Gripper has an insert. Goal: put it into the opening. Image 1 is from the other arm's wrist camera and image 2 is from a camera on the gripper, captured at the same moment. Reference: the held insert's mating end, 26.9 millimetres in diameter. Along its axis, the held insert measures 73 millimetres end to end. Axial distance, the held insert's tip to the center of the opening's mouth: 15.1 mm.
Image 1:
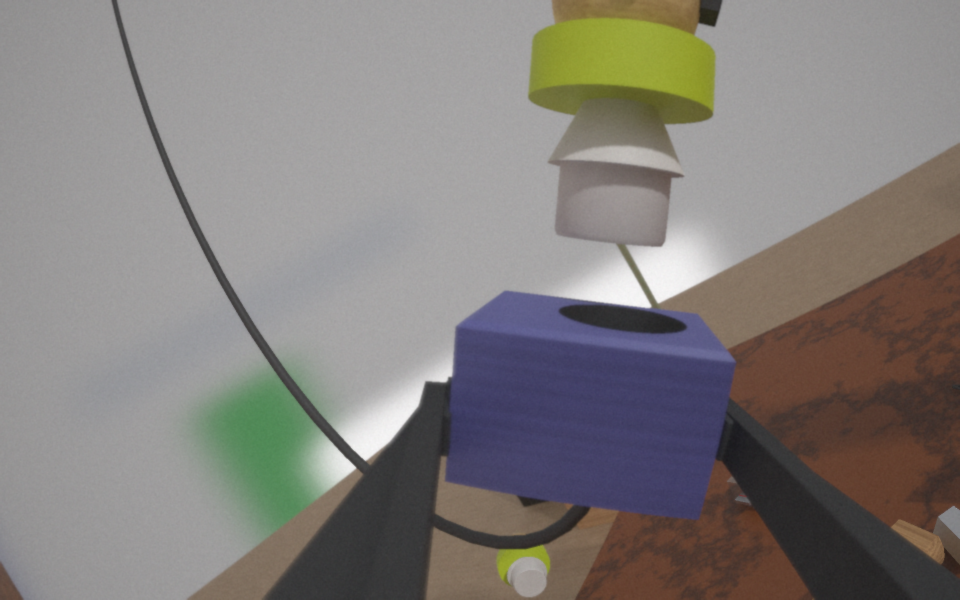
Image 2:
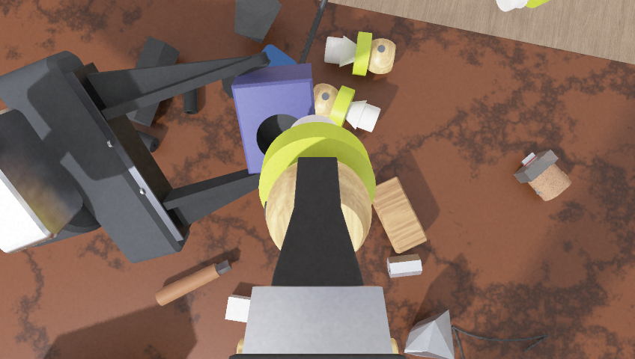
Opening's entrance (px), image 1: [623, 317]
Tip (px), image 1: [609, 240]
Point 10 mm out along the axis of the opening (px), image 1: [628, 270]
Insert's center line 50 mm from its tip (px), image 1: [624, 37]
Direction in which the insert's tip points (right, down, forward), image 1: [-0.08, 0.98, 0.18]
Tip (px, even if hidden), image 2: [314, 139]
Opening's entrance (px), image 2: [282, 138]
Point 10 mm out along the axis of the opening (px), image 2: [281, 147]
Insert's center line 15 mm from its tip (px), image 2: [315, 153]
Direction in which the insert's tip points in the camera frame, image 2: [-0.03, -0.51, 0.86]
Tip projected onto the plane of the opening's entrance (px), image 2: [313, 127]
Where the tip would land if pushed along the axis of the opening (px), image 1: [602, 301]
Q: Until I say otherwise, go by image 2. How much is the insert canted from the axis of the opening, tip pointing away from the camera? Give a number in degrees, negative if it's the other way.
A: 0
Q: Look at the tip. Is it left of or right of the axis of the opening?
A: Right
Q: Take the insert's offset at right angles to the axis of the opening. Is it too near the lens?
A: Yes
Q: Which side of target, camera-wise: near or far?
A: Near.
